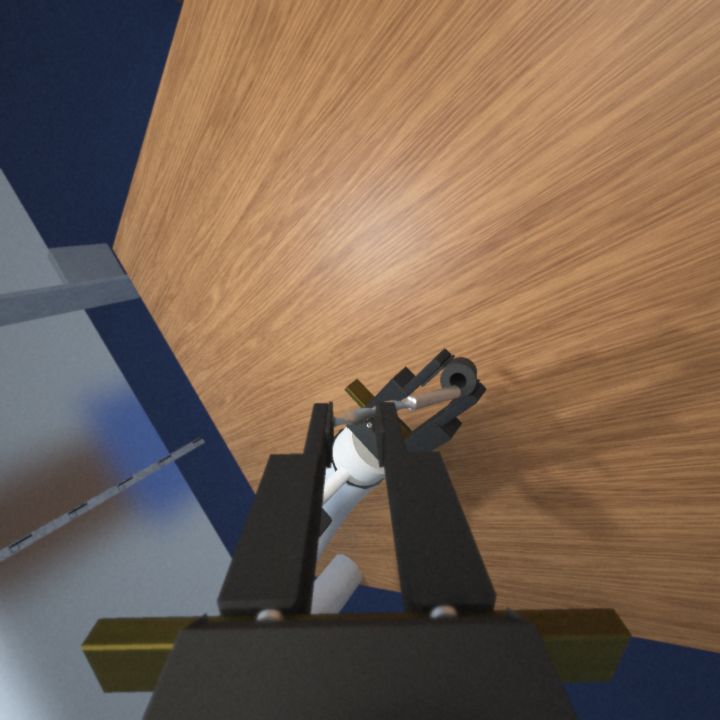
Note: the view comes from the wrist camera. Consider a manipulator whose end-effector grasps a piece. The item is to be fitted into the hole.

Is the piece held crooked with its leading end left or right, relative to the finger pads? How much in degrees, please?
Right, 52°
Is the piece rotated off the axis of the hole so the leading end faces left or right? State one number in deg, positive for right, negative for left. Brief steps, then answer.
Leading end at (455, 391)
50 mm back along its center line: (397, 406)
If it were straight, that would be at (448, 415)
The difference has a component of 53.3 px left
At about 2.04 px/mm, that's 53.3 / 2.04 = 26.1 mm
Its back end leans asin(26.1 / 50) = 31° that way, so its leading end points right
So: 31
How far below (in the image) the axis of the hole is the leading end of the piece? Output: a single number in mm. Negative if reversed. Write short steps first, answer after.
Leading end at (455, 391), hole at (457, 380)
Gap along the axis ≈ 2.6 mm
Pushed straight in, it lands at (456, 390)
Its miss has a component of 10.1 px down in the image
Scale that way ≈ 1.59 px/mm
Offset = 10.1 / 1.59 = 6.4 mm
So: 6.4
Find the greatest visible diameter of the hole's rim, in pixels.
17 px
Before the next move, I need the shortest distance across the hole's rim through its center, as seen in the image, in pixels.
16 px
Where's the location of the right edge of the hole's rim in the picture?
(466, 381)
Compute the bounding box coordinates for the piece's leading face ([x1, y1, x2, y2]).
[451, 386, 460, 396]
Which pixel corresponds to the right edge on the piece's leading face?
(460, 392)
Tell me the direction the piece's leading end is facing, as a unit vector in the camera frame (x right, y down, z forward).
[0.79, -0.11, 0.61]
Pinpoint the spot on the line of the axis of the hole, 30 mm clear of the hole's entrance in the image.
(454, 391)
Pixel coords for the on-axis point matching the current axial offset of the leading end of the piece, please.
(457, 381)
